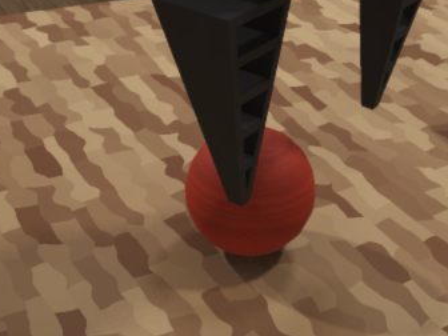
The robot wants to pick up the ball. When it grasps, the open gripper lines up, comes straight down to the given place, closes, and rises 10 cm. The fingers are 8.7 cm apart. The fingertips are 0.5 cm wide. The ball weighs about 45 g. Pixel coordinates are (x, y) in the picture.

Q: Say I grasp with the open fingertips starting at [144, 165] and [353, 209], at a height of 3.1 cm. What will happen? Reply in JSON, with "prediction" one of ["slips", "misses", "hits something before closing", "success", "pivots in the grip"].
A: {"prediction": "success"}
